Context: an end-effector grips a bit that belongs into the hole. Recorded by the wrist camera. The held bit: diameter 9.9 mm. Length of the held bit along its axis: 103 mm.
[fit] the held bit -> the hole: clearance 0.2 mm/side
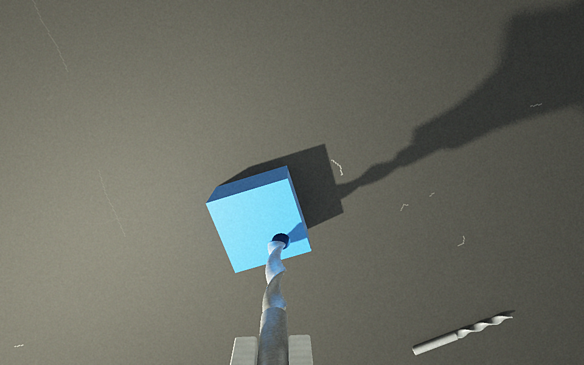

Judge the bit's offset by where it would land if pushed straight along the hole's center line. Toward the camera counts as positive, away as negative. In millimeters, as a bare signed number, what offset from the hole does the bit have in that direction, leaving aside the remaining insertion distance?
-1.3
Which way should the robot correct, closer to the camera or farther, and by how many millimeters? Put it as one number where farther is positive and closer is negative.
-1.3 mm
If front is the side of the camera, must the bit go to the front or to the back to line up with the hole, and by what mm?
To the front, 1.3 mm.
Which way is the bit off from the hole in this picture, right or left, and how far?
Left, 2.3 mm
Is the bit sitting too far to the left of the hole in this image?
Yes
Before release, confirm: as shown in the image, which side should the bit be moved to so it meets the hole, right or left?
Right
